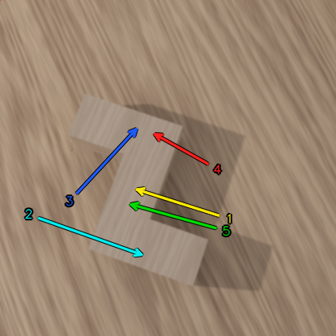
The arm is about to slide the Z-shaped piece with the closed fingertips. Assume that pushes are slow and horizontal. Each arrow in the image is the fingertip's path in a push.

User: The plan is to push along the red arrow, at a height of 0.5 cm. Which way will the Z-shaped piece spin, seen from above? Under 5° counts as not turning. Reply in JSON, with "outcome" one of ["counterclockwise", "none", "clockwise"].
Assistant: {"outcome": "counterclockwise"}

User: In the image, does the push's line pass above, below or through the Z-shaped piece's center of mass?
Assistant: Above it

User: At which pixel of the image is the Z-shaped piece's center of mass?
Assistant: (137, 189)

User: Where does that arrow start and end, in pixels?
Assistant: From (207, 163) to (155, 134)
